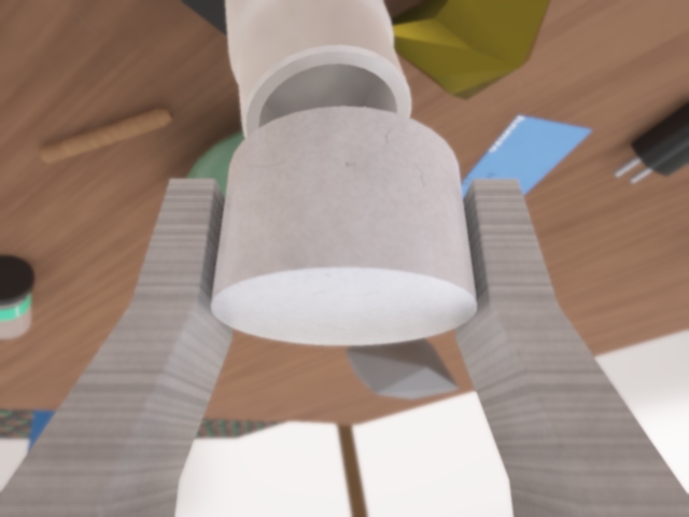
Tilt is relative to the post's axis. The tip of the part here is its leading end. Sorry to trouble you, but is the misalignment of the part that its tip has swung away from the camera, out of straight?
No
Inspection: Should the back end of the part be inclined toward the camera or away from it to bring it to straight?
The back end should be inclined 4° toward the camera.
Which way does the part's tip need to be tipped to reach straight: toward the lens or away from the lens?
Away from the lens, by 4°.
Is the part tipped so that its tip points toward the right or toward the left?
Its tip points toward the right.
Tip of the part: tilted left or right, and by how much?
Right by 11°
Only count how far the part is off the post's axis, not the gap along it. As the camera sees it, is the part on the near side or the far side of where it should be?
the near side
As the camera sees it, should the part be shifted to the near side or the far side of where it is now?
the far side
